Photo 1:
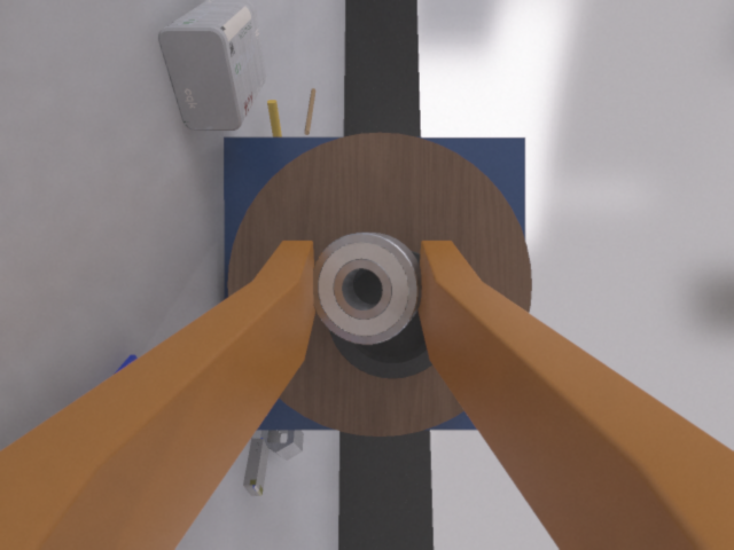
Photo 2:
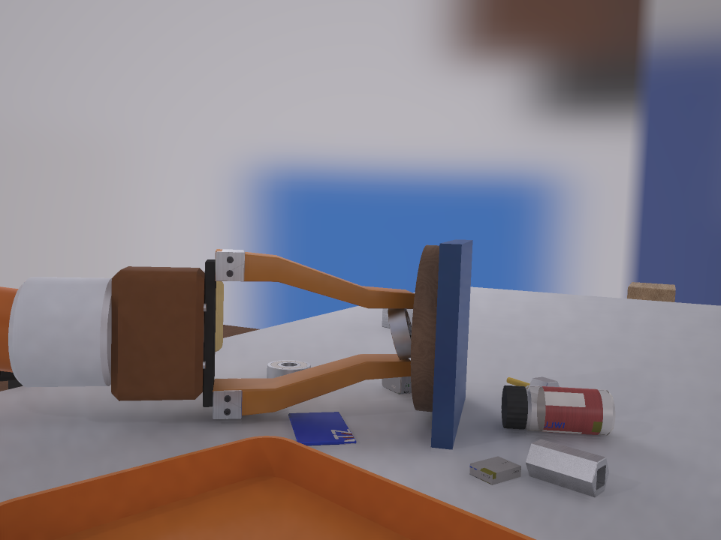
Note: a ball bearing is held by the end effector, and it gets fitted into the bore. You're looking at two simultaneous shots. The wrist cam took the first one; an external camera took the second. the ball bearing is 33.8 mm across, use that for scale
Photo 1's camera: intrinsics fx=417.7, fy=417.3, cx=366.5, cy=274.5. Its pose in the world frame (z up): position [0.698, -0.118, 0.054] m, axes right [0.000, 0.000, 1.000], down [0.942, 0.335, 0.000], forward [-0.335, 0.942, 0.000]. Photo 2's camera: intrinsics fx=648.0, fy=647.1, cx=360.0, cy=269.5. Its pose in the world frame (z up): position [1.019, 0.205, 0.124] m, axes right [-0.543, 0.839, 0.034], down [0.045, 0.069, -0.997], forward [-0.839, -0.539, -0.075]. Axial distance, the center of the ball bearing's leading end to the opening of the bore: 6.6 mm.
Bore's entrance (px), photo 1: [392, 313]
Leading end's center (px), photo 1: [371, 284]
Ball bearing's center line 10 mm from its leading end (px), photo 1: [362, 289]
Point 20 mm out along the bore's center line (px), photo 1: [396, 320]
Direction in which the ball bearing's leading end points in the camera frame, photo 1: [0.28, -0.11, 0.95]
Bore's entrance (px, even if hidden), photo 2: [419, 322]
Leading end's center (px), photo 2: [410, 330]
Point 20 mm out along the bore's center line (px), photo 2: [387, 320]
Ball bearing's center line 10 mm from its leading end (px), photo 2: [395, 334]
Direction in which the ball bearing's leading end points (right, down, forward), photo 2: [0.96, -0.24, -0.13]
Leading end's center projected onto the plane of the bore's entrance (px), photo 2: [421, 331]
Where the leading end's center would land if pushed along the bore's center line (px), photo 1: [371, 284]
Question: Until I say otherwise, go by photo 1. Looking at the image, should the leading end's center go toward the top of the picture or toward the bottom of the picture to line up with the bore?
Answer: Down
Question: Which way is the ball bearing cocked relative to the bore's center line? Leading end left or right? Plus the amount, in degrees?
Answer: 16 degrees right
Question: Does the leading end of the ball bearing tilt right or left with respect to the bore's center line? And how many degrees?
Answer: 16 degrees right
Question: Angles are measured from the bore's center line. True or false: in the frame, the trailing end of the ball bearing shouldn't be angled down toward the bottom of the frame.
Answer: True
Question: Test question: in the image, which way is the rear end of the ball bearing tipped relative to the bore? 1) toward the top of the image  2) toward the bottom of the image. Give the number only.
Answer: 2
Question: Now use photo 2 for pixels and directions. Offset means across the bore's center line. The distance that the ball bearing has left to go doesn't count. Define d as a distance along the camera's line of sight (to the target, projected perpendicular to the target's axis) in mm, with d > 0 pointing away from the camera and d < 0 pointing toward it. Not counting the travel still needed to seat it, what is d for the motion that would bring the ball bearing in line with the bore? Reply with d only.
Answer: -11.0
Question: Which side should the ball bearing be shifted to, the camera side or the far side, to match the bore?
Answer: The camera side, 11.0 mm.
